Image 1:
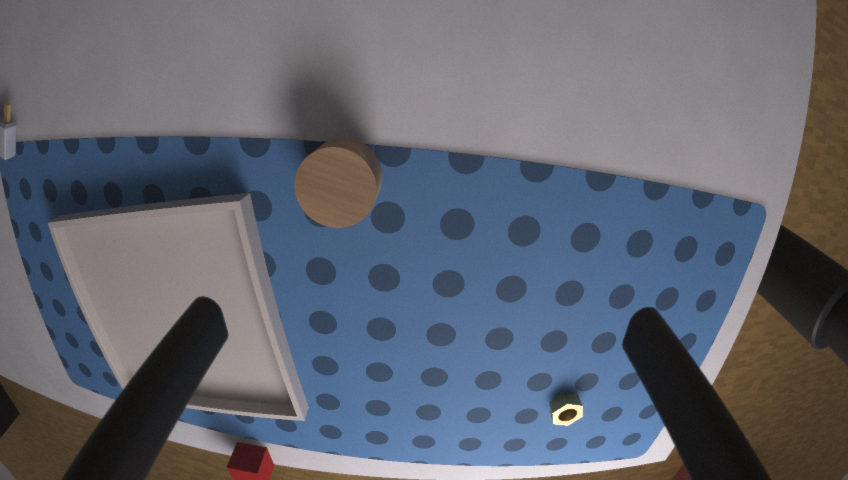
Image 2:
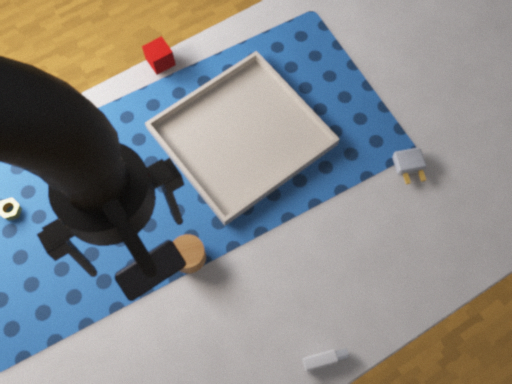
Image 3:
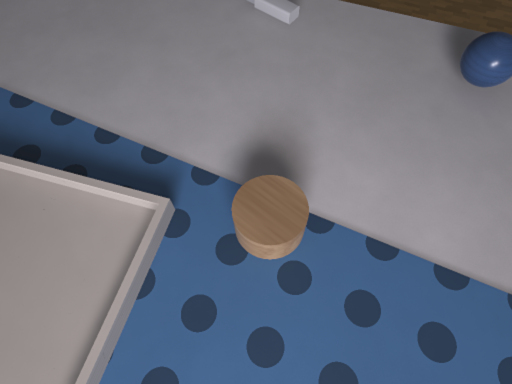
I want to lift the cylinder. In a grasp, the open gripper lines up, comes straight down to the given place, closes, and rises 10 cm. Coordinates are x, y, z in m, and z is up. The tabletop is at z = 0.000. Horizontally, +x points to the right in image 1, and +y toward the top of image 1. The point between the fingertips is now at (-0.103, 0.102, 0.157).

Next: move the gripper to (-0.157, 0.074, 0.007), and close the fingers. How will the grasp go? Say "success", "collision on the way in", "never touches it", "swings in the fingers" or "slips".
slips
